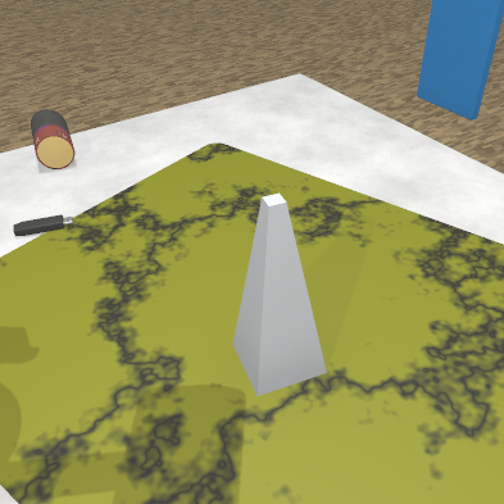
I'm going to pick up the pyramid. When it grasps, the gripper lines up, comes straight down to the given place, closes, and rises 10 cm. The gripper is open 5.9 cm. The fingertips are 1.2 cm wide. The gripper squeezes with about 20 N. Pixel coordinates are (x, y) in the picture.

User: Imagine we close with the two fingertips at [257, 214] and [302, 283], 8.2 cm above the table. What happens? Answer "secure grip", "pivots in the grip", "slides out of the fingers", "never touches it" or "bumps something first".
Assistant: secure grip
